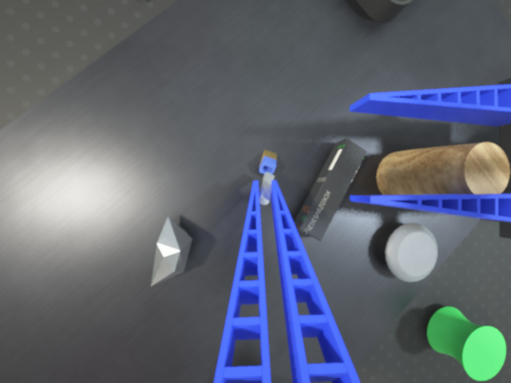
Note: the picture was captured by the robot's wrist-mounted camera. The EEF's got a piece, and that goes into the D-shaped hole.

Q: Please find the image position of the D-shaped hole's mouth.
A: [267, 169]
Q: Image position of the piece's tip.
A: [269, 175]
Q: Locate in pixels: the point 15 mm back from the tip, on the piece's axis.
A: [266, 187]
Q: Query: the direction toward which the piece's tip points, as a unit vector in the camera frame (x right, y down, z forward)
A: [0.18, -0.63, 0.76]
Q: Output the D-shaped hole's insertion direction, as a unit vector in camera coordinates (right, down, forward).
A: [0.07, -0.65, 0.76]
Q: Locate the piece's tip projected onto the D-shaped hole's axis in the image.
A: [267, 175]
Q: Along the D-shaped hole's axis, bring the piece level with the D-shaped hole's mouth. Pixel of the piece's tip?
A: [269, 169]
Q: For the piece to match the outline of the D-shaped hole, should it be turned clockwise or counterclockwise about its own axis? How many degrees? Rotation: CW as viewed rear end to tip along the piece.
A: Unclear from this view: somewhere between 1 deg counterclockwise and 30 deg counterclockwise. A closer look or another angle would help.
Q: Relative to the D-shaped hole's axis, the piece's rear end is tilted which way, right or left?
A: left
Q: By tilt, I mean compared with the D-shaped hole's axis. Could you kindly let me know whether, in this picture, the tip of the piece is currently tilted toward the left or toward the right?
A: The tip is tilted toward the right.
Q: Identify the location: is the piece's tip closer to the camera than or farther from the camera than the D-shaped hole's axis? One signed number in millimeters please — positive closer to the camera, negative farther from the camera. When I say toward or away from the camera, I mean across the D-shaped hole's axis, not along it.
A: -0.4
